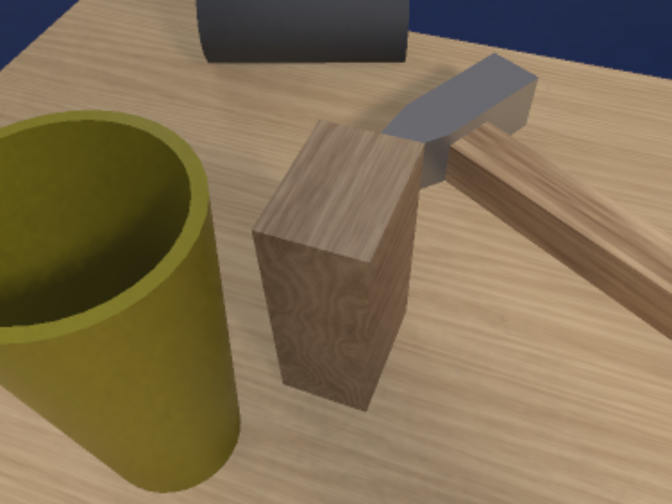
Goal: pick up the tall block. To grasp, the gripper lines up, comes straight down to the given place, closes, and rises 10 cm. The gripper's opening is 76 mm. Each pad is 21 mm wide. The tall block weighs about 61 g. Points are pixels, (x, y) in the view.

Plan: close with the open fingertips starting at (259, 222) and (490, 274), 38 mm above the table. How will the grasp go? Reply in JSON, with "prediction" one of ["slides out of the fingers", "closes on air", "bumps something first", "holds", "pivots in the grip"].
{"prediction": "holds"}
